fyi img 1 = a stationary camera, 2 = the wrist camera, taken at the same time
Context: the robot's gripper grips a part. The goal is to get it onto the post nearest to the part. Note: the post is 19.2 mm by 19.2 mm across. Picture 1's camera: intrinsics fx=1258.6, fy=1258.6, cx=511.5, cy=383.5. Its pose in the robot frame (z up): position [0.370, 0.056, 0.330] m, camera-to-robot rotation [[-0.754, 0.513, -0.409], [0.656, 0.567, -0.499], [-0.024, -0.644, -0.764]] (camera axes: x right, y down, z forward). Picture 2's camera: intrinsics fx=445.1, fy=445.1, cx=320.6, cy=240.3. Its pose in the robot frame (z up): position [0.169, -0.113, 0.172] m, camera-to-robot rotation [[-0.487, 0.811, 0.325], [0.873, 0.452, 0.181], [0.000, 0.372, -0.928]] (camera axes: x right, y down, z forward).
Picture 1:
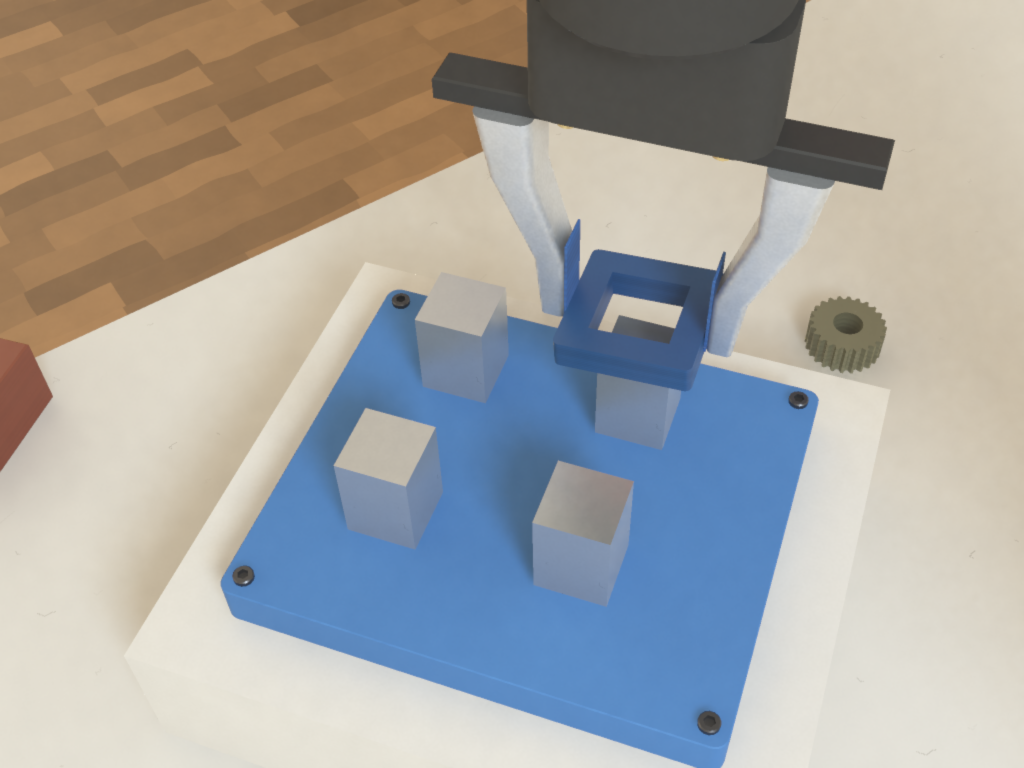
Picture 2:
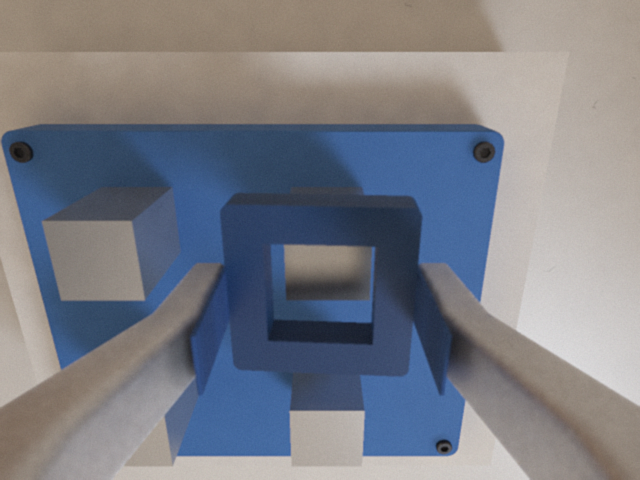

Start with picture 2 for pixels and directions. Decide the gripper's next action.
Tilt the part's back end 4° right, pivoting on its leading end. Shift the part 1.3 mm right. Then guide it straight on.
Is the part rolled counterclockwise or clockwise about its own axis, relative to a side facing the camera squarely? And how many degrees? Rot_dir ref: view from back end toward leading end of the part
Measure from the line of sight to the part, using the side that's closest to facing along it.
7° counterclockwise
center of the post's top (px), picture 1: [643, 348]
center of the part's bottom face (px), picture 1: [640, 328]
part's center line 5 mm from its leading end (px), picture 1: [640, 315]
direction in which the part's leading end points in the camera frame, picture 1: [0.08, 0.66, 0.75]
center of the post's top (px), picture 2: [328, 262]
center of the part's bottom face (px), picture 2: [322, 277]
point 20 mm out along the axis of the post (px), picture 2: [329, 308]
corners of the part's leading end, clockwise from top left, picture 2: [230, 192], [416, 195], [403, 353], [242, 346]
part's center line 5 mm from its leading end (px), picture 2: [320, 288]
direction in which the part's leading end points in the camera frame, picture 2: [0.06, -0.37, 0.93]
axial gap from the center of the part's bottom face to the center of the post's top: 7.3 mm
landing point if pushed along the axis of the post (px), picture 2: [322, 262]
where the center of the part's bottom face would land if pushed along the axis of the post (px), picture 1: [638, 347]
